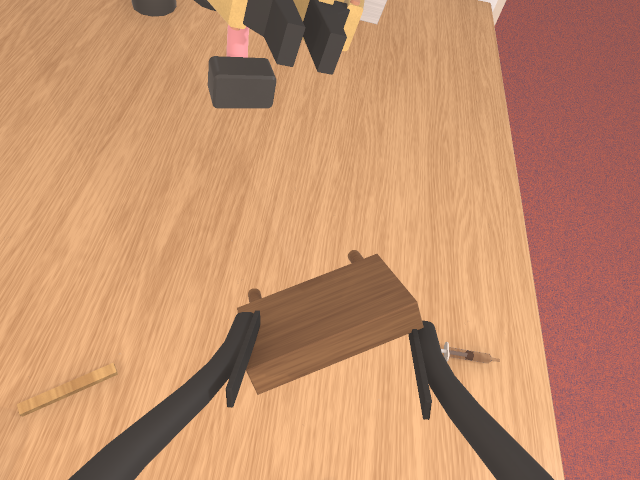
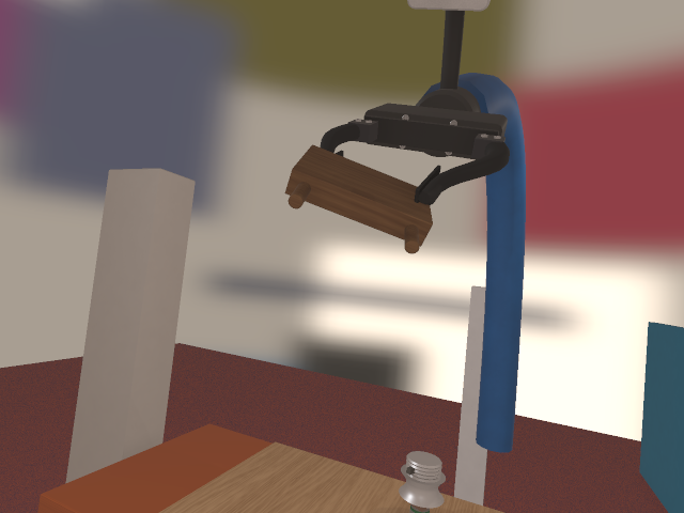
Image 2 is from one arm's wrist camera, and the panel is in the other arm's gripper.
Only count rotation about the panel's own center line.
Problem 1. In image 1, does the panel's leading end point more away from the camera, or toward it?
away
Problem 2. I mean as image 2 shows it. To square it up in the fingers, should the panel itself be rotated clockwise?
no
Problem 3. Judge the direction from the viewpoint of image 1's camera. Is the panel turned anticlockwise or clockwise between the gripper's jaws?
anticlockwise
